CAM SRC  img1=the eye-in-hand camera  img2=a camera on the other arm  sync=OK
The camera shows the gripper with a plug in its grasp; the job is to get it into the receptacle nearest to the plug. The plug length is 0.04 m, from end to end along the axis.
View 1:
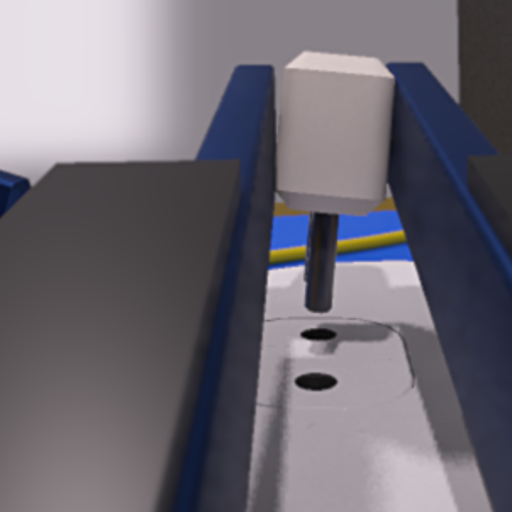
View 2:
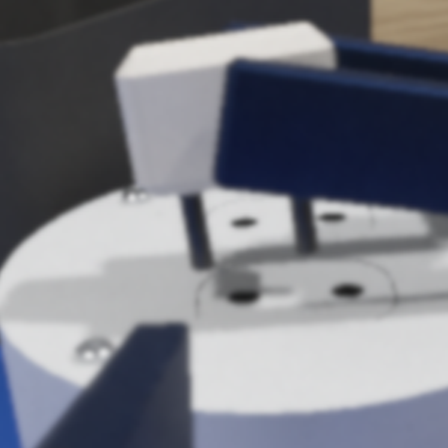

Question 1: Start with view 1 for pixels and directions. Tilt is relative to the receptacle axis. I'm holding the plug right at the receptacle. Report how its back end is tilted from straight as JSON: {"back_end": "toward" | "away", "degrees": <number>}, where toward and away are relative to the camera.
{"back_end": "away", "degrees": 4}

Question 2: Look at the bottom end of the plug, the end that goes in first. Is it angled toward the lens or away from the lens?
toward

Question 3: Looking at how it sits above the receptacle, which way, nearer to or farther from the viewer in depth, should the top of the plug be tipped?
Toward the viewer

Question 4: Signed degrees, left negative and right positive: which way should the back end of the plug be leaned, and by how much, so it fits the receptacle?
-6°

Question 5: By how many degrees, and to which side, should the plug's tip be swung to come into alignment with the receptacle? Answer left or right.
6 degrees, right

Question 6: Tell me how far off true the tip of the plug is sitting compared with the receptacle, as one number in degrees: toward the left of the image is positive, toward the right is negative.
6°

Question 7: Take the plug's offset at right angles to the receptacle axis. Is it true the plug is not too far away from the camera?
No

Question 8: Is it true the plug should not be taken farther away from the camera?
Yes

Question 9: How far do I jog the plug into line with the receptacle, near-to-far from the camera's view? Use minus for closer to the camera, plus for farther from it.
-6.8 mm
